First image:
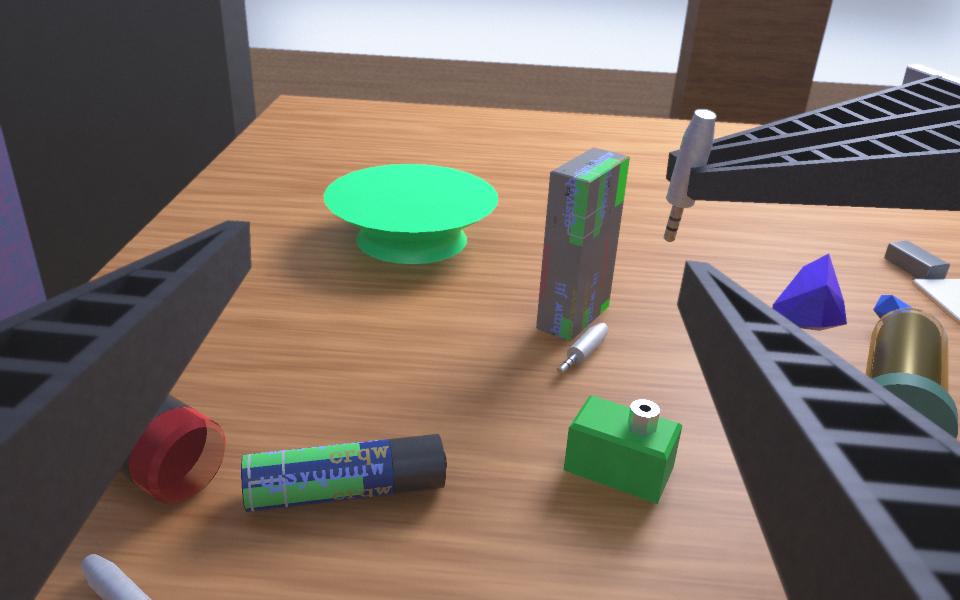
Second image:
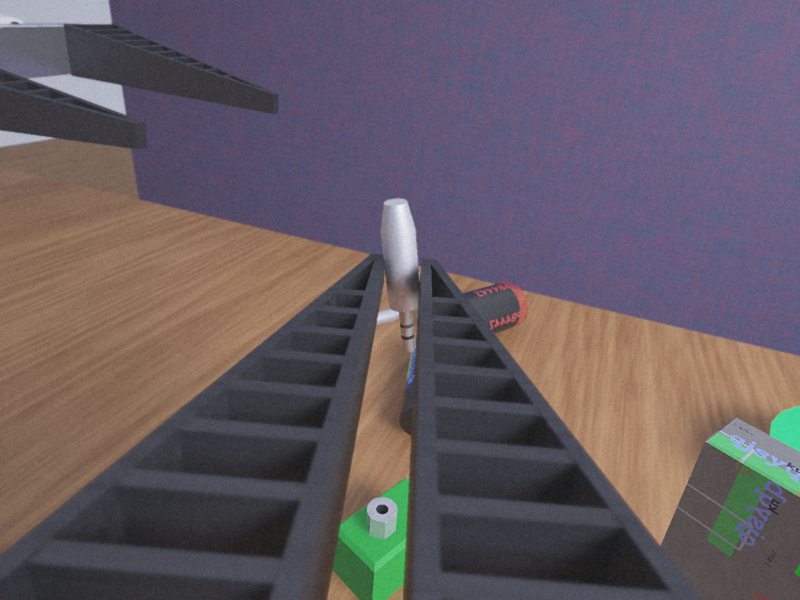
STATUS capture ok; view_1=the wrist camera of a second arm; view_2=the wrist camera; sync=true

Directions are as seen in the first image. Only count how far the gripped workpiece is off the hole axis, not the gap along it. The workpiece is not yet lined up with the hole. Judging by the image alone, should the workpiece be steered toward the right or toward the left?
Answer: Toward the right

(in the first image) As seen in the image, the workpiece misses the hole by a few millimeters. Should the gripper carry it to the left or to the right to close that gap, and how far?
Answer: To the right, 2.0 mm

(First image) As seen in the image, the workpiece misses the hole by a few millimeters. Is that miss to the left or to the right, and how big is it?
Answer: To the left, 2.0 mm

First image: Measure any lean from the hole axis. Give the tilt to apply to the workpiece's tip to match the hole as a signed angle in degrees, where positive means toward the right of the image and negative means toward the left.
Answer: +5°

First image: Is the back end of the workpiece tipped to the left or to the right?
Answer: right

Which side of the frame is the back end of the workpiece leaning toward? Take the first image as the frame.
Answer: Right

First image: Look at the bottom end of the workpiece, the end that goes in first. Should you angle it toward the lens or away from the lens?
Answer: toward

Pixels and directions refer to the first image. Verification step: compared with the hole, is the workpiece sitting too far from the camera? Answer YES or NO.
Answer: YES
